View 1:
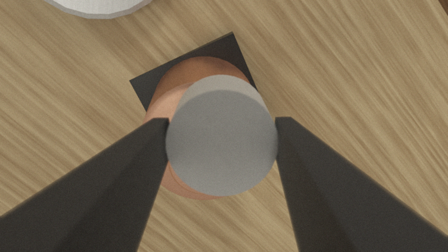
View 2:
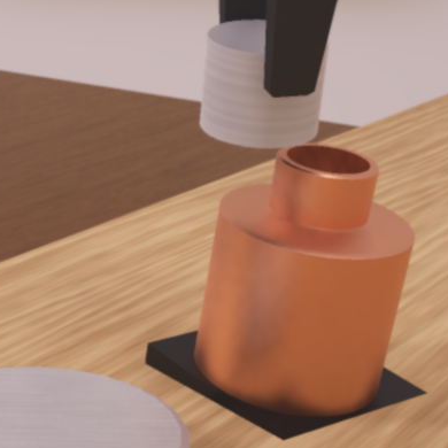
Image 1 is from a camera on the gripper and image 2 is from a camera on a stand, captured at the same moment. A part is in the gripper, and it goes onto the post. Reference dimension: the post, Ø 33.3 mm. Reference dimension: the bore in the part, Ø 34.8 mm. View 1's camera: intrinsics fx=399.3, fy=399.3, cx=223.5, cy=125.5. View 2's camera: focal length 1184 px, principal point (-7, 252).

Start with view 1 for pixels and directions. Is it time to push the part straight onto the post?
No. Tilt the part's tail end 5° further from the camera, pivoting on its leading end. Shift the part 8 mm to the left and 23 mm further from the camera. Then push it straight on.
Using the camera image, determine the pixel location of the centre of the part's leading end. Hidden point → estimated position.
(221, 120)
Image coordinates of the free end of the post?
(205, 163)
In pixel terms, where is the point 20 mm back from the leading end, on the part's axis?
(221, 135)
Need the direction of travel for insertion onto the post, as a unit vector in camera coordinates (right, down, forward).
[-0.05, -0.36, 0.93]
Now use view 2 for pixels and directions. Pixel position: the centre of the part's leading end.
(258, 127)
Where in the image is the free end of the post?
(328, 159)
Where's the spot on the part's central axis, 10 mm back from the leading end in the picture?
(261, 98)
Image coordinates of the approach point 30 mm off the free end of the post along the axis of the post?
(346, 71)
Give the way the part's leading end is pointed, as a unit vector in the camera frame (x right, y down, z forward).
[0.00, 0.89, 0.46]
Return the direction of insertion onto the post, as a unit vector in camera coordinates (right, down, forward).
[-0.08, 0.91, 0.41]
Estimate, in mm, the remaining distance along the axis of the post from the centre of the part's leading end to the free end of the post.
8 mm
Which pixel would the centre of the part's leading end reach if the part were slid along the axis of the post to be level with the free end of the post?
(253, 150)
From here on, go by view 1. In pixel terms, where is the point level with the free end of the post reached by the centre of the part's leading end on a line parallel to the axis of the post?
(220, 114)
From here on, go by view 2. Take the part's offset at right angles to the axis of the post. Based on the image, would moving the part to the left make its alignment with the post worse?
Yes
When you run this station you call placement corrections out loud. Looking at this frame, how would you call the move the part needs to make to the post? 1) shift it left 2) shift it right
2
